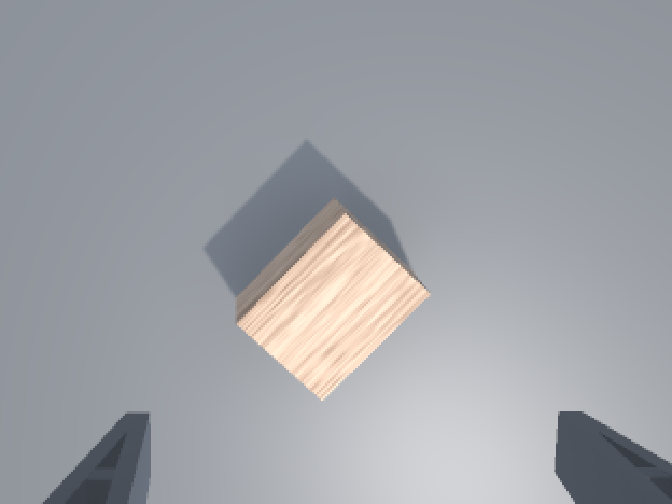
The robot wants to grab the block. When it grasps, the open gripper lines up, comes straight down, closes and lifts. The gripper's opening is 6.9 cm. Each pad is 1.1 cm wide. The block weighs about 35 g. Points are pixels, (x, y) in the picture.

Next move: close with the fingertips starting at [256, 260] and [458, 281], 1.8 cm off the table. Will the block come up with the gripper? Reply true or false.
true
